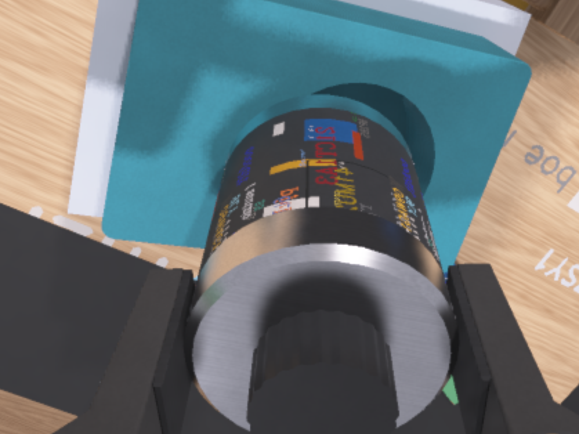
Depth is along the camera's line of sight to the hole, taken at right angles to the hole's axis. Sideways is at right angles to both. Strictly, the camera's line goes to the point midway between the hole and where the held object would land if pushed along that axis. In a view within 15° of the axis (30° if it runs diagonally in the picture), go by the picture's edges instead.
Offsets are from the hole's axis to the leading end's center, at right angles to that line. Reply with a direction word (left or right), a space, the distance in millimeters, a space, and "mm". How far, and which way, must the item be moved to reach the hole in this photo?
right 9 mm
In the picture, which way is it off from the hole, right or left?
left
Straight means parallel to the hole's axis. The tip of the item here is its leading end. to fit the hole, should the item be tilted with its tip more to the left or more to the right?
left
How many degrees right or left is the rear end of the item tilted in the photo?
12° left.
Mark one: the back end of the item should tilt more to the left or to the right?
right
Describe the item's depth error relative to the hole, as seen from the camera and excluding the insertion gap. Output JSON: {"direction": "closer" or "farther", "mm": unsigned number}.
{"direction": "closer", "mm": 12}
